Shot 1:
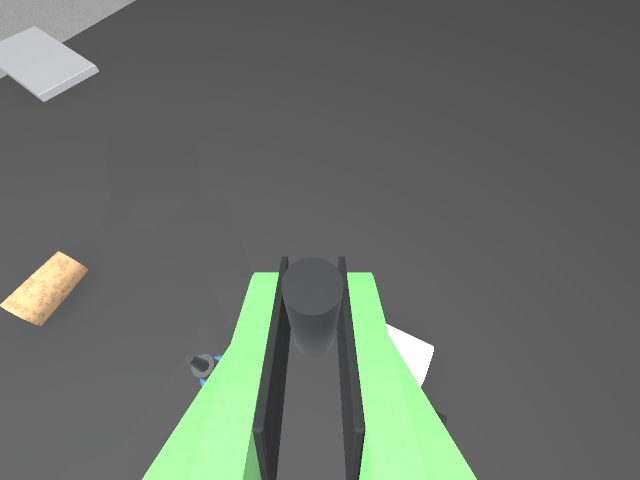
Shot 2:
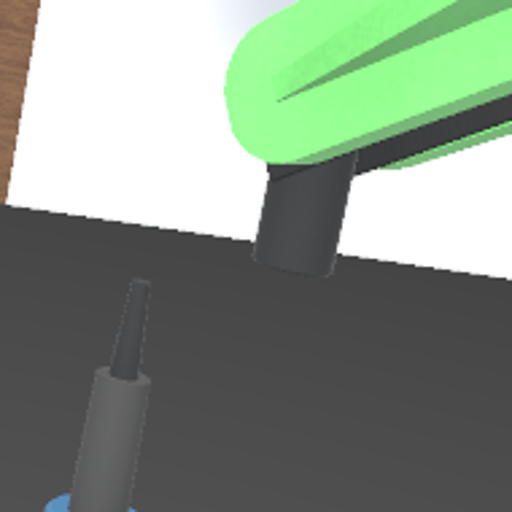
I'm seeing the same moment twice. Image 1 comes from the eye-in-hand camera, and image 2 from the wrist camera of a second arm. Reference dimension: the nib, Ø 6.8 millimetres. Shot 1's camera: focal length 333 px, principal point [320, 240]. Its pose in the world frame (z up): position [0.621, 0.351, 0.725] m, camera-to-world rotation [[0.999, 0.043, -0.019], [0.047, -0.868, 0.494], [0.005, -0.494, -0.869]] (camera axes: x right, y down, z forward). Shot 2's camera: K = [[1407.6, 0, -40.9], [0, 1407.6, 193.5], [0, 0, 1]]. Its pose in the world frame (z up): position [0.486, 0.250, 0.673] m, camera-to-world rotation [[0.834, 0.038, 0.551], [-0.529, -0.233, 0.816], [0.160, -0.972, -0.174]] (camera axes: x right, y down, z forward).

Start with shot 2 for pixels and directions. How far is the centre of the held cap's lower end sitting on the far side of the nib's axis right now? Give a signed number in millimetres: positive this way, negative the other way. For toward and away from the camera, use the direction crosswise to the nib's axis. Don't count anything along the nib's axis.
25.9

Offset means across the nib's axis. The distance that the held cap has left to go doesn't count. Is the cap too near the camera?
No

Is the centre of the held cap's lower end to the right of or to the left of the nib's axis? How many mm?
16.6 mm right

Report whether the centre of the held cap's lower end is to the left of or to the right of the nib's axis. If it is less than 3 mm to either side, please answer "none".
Right
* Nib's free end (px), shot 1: [189, 358]
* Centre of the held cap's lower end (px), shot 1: [314, 336]
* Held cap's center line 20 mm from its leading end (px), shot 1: [313, 312]
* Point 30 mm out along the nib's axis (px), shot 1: [128, 324]
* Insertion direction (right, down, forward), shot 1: [0.00, 0.49, 0.87]
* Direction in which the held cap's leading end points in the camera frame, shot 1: [-0.01, 0.50, 0.87]
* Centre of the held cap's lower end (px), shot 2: [291, 266]
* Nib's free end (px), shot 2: [141, 281]
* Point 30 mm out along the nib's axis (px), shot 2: [192, 10]
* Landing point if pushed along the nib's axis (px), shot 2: [291, 267]
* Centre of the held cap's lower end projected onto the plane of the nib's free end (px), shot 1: [314, 337]

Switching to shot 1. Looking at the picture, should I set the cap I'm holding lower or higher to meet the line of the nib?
lower

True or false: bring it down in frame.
True
